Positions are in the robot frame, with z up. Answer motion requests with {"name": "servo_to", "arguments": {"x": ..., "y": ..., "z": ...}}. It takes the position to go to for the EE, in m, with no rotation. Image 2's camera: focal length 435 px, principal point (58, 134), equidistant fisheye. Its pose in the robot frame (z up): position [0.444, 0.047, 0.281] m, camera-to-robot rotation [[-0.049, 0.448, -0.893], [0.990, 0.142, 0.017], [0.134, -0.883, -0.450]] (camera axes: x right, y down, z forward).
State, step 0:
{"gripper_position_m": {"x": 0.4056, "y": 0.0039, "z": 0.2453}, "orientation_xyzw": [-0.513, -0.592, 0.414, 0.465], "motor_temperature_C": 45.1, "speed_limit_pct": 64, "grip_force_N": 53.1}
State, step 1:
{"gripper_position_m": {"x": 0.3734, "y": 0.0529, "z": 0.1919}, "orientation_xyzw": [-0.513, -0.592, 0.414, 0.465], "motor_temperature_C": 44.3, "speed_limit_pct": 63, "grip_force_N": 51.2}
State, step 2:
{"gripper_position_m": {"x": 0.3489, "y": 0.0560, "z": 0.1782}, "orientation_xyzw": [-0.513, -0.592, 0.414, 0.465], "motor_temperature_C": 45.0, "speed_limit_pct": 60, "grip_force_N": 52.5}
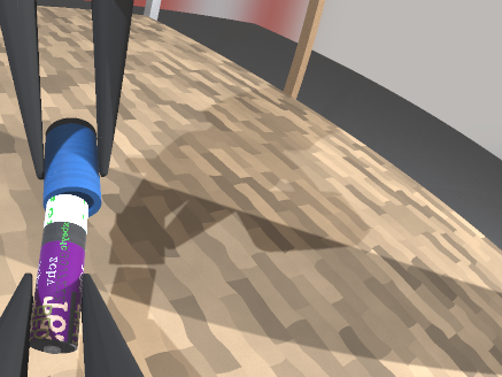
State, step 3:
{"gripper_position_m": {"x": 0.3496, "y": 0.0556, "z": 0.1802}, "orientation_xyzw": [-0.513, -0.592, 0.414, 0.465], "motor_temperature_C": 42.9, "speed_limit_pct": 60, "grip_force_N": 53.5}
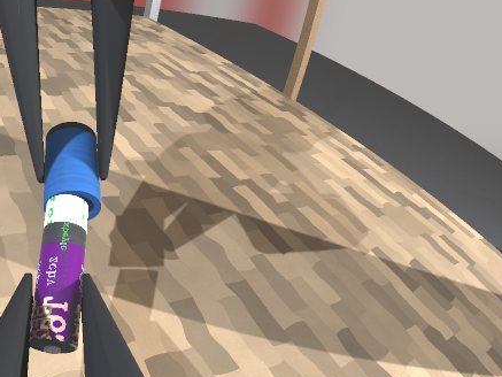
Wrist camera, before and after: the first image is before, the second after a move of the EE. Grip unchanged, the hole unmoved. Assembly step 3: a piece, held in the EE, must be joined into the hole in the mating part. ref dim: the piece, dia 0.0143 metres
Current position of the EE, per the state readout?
{"x": 0.3496, "y": 0.0556, "z": 0.1802}
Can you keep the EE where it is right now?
{"name": "servo_to", "arguments": {"x": 0.3496, "y": 0.0556, "z": 0.1802}}
